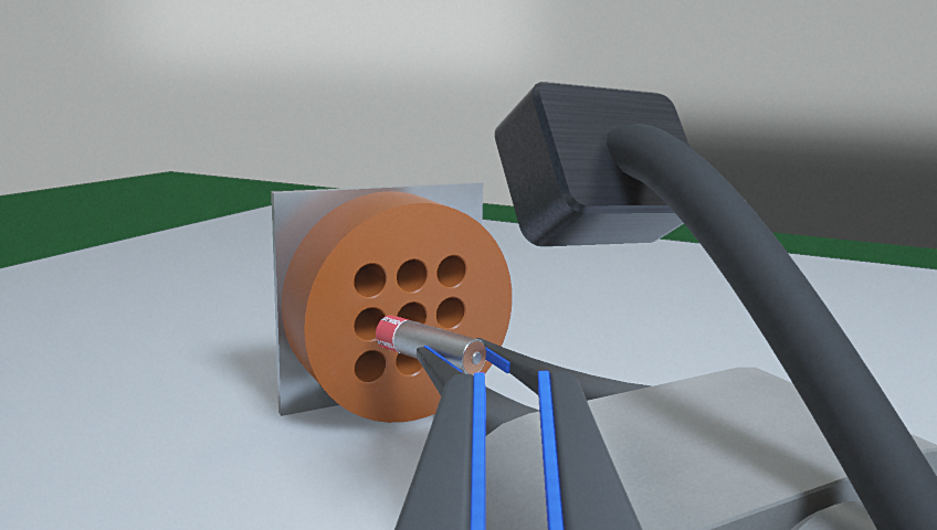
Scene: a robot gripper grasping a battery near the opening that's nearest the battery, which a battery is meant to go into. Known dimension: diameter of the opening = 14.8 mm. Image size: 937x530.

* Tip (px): [387, 331]
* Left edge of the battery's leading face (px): [375, 335]
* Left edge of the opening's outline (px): [354, 327]
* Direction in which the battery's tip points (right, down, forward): [-0.74, -0.14, 0.66]
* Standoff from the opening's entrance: 11.0 mm
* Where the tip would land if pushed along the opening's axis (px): [377, 323]

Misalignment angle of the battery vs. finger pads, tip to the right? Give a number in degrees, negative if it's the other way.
-18

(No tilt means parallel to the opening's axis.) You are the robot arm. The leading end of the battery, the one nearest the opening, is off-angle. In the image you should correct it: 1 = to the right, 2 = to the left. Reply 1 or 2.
1
